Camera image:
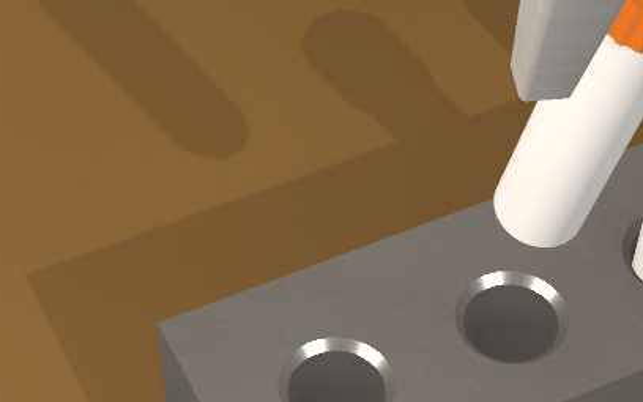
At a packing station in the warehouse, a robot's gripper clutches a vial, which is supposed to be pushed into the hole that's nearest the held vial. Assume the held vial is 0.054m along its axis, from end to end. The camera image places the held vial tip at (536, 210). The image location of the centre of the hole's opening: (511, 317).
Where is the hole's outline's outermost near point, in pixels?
(505, 355)
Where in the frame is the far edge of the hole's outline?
(518, 279)
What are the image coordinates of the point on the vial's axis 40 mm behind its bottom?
(627, 36)
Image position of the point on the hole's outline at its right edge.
(559, 325)
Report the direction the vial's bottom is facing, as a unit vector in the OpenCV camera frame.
[-0.19, 0.39, 0.90]
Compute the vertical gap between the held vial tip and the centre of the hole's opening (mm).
27.0 mm
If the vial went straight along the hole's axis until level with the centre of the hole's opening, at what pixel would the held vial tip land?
(516, 326)
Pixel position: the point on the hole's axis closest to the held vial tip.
(531, 201)
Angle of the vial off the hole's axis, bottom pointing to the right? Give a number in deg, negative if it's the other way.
-10
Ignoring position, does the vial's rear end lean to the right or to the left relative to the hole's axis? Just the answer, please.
Right
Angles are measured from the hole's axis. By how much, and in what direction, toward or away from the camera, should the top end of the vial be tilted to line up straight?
7° away from the camera
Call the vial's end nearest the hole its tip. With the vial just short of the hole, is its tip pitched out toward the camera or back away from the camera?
Back away from the camera
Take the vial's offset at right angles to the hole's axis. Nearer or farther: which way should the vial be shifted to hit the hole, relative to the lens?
Farther
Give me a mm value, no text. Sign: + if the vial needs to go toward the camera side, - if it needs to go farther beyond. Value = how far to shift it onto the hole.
-1.5
